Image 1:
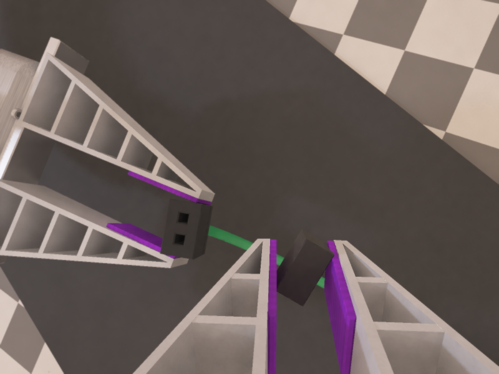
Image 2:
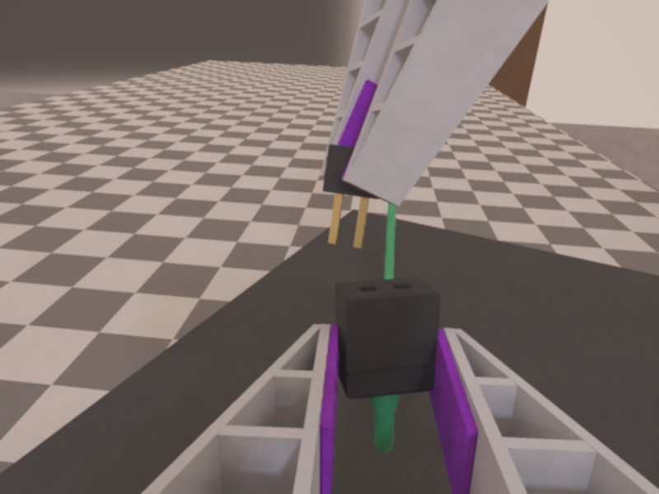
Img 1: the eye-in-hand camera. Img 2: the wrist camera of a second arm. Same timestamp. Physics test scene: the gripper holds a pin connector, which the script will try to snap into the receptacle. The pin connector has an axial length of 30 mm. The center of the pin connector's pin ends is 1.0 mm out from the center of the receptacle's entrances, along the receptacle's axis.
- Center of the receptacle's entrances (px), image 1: (181, 228)
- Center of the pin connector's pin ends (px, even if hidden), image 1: (296, 246)
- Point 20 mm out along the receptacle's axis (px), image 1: (164, 230)
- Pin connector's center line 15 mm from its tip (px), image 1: (300, 258)
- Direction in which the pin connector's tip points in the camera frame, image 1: [0.06, -0.08, 1.00]
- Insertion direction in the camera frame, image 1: [0.07, 0.09, 0.99]
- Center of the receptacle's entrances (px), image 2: (385, 286)
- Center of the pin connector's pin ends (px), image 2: (344, 245)
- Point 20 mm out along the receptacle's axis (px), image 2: (386, 197)
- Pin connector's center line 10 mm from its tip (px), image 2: (349, 213)
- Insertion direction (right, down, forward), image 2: [0.02, 0.98, 0.21]
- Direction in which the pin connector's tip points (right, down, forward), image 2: [-0.14, 0.98, 0.15]
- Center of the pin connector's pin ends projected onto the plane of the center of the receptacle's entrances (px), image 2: (345, 248)
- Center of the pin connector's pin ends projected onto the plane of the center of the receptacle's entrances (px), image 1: (296, 246)
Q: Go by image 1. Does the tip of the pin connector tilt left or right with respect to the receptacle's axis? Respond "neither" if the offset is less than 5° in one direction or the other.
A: neither
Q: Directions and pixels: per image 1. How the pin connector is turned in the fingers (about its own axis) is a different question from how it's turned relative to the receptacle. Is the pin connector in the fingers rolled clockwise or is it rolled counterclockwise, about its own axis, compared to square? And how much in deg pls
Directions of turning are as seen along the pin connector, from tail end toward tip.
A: 30° clockwise
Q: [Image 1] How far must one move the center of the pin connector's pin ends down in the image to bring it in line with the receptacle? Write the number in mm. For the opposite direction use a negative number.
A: -6.3
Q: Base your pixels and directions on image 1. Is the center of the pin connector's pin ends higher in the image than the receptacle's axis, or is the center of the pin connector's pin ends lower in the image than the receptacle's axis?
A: Lower
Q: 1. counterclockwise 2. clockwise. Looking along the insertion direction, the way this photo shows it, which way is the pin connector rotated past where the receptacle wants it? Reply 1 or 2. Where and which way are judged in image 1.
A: 2
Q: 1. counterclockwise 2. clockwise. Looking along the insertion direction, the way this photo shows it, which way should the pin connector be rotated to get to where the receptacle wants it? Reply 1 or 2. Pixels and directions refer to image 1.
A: 1
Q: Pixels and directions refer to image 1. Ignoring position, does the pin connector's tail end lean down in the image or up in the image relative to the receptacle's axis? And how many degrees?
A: 10° down
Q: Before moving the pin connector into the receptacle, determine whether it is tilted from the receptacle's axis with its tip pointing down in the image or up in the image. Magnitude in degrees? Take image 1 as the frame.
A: 10° up
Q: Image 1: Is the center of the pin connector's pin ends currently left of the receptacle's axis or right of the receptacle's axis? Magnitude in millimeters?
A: 42.3 mm right
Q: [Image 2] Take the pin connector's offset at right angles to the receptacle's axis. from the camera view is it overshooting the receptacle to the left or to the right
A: to the left
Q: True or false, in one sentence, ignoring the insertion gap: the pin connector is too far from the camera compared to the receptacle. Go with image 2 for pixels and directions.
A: True, it is too far from the camera.
